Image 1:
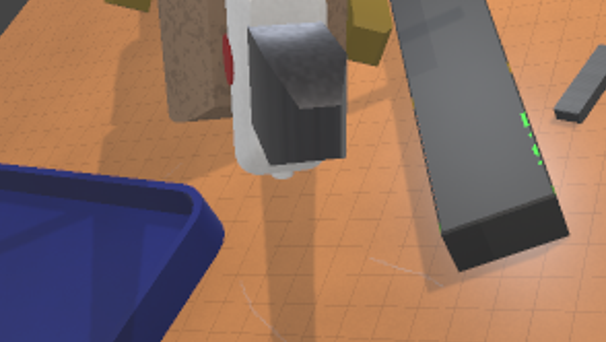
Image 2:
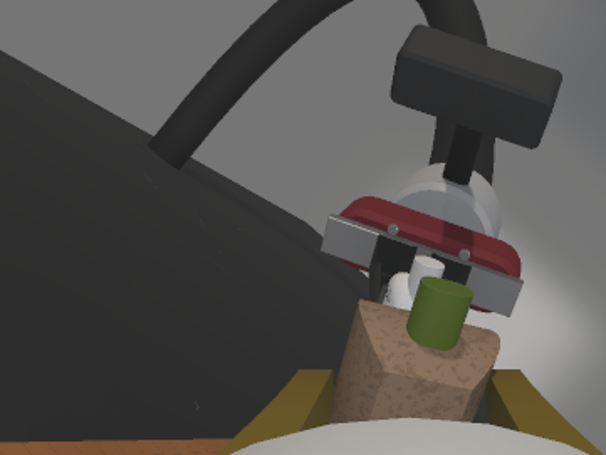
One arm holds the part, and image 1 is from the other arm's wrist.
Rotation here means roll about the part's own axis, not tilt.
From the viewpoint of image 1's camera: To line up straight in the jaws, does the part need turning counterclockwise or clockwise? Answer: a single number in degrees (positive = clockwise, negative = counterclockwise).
+16
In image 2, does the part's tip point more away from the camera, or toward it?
Away
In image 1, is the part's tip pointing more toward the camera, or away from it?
Toward
